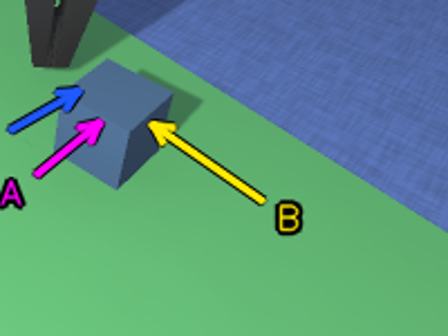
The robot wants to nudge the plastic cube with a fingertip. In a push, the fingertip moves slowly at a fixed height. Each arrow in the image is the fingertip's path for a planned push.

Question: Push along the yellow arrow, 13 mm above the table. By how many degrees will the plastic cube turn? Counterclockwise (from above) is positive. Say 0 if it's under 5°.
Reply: 28
